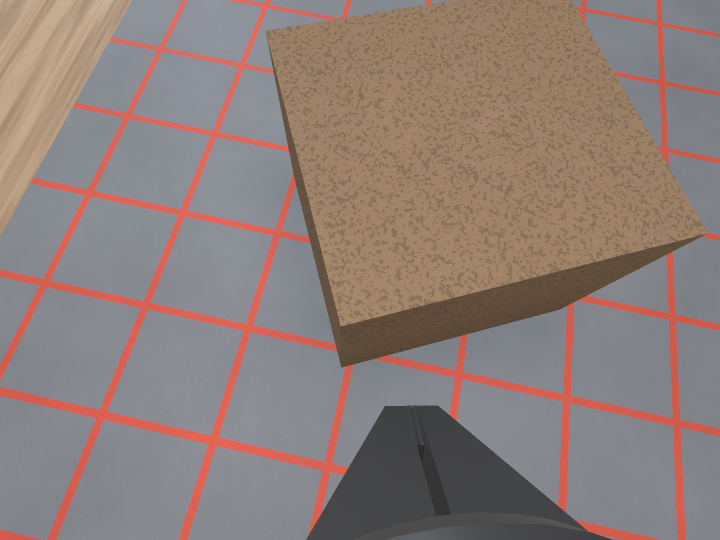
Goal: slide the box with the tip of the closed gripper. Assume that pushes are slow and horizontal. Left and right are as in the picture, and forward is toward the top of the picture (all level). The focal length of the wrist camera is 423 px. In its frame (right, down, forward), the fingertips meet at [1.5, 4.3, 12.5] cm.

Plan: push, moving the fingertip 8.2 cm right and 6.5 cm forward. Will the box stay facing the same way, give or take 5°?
No.
